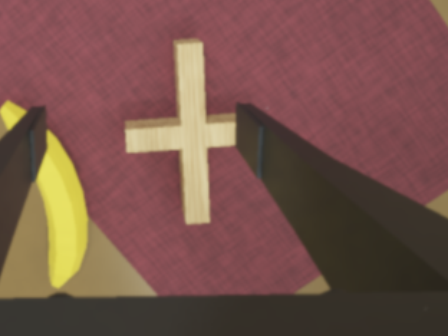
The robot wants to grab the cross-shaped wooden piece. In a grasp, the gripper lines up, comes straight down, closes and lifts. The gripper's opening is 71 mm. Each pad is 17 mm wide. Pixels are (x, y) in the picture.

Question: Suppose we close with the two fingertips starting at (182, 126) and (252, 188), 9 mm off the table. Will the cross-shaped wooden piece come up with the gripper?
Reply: No.
